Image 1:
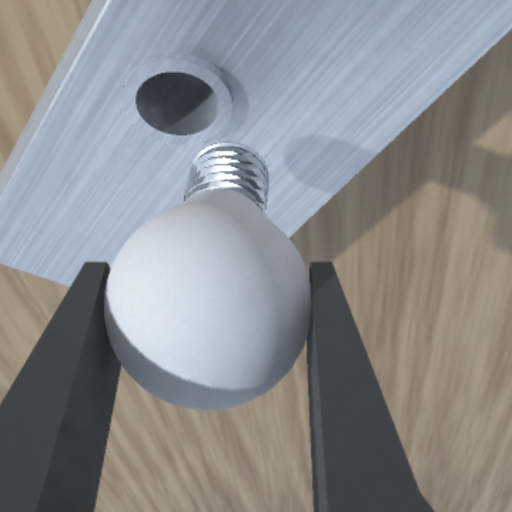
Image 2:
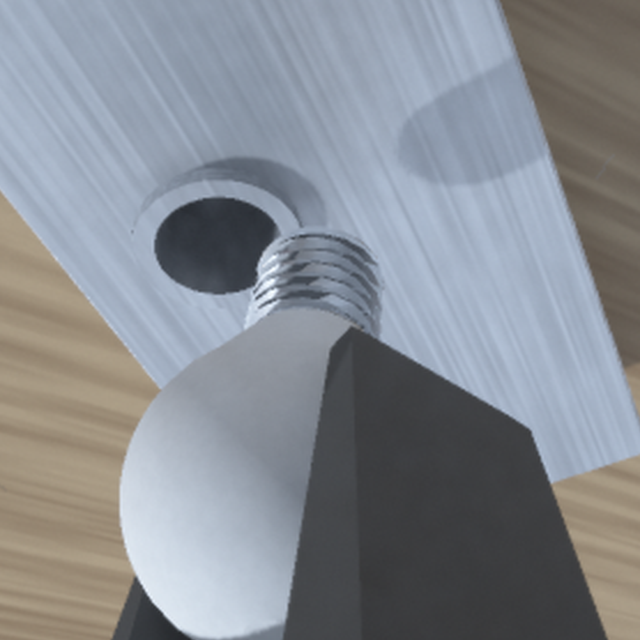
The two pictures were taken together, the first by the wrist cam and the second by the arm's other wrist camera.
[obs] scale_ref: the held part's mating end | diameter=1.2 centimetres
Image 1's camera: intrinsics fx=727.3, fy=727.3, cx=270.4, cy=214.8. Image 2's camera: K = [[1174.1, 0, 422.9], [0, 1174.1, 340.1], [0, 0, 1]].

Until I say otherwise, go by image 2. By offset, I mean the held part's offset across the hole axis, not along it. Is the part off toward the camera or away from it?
toward
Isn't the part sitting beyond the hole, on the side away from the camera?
No
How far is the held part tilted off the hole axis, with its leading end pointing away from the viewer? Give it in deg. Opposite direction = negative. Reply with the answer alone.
3.4
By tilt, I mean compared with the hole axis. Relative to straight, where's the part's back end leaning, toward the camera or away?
It's leaning toward the camera.
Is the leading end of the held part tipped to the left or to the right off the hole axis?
right
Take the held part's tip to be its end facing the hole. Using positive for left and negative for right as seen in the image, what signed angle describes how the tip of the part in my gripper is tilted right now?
-9.6°
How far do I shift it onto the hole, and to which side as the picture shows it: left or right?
9.4 mm to the left
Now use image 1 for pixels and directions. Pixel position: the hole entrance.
(177, 104)
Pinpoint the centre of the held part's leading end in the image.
(230, 172)
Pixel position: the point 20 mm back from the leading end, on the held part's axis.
(215, 265)
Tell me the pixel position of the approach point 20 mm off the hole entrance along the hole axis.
(164, 204)
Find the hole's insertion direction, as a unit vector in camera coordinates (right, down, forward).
[0.00, -0.76, 0.65]
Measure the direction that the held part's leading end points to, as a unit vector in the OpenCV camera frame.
[0.05, -0.64, 0.77]
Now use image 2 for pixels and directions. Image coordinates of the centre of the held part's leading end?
(320, 274)
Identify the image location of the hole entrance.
(219, 247)
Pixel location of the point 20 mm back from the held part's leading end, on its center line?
(298, 431)
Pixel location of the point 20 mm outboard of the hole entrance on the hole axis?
(224, 397)
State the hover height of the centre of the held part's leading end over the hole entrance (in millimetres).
8.5
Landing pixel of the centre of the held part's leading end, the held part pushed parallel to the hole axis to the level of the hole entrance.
(313, 216)
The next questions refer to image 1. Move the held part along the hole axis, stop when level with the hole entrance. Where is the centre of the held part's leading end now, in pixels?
(232, 133)
